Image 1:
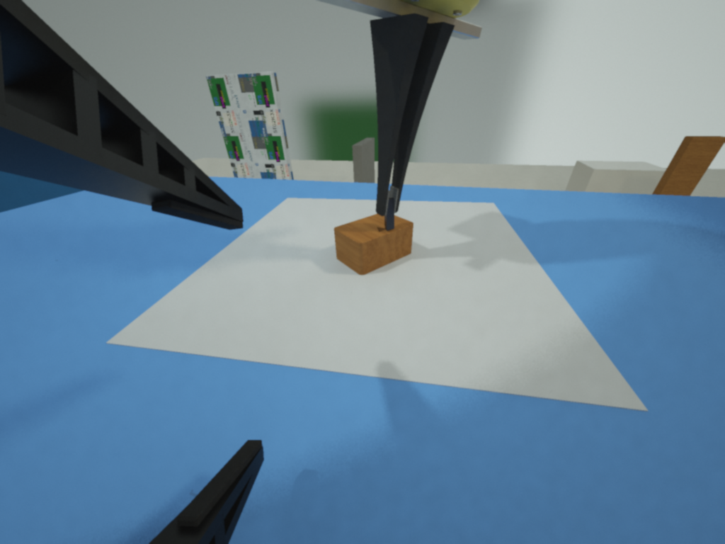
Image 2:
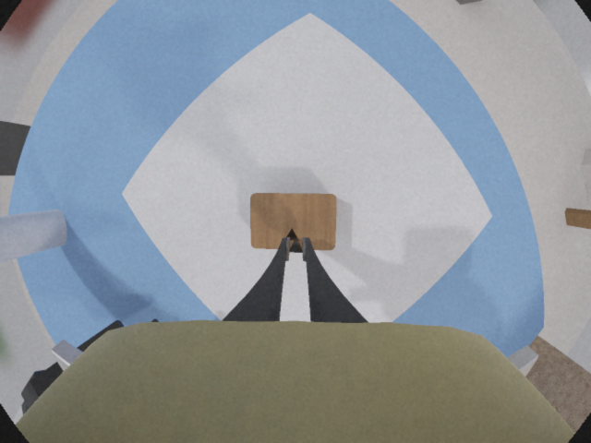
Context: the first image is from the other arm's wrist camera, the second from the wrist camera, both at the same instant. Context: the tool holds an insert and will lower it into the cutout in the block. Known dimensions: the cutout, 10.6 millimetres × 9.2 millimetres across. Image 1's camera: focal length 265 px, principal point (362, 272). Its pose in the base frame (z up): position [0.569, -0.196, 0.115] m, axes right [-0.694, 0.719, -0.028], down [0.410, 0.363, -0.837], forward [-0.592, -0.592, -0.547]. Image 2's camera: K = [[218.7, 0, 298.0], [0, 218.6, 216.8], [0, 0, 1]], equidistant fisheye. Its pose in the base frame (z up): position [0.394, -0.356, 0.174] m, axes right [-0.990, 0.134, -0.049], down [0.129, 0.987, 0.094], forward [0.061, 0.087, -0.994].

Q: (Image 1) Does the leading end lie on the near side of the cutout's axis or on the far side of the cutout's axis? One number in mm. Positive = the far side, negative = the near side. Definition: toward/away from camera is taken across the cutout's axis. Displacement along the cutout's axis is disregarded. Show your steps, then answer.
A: Leading end at (388, 229), cutout at (381, 229)
Gap along the axis ≈ 0.6 mm
Pushed straight in, it lands at (388, 230)
Its miss has a component of 1.1 px to the near side
Scale that way ≈ 0.49 px/mm
Offset = 1.1 / 0.49 = 2.2 mm
Answer: -2.2
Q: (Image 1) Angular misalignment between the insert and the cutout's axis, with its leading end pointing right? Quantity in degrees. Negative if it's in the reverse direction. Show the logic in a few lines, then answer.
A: Leading end at (388, 229)
20 mm back along its center line: (388, 205)
If it were straight, that would be at (389, 206)
The difference has a component of 1.0 px left
At about 1.26 px/mm, that's 1.0 / 1.26 = 0.8 mm
Its tail end leans asin(0.8 / 20) = 2° that way, so its leading end points right
Answer: 2
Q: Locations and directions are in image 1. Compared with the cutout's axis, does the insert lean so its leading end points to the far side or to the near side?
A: Near side
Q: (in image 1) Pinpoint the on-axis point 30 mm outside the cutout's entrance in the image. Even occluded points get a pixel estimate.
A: (381, 193)
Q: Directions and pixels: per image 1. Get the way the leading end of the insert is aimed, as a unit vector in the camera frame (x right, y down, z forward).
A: [0.06, 0.90, 0.43]
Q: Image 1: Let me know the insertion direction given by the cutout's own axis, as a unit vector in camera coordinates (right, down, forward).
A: [0.03, 0.84, 0.55]
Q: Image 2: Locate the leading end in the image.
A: (296, 244)
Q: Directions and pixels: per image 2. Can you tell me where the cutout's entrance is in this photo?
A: (291, 236)
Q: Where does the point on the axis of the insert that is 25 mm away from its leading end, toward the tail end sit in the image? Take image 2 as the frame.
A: (295, 248)
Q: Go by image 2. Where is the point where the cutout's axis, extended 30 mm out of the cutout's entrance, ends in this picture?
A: (287, 245)
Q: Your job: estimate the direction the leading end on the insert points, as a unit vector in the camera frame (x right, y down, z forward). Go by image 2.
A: [-0.01, 0.03, 1.00]
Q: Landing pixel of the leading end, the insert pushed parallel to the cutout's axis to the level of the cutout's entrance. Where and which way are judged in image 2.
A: (296, 244)
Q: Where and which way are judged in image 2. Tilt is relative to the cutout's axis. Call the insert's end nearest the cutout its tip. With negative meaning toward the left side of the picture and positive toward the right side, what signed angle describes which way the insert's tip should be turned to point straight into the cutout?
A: +3°
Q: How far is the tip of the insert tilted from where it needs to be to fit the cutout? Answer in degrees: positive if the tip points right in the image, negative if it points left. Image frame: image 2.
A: -3°
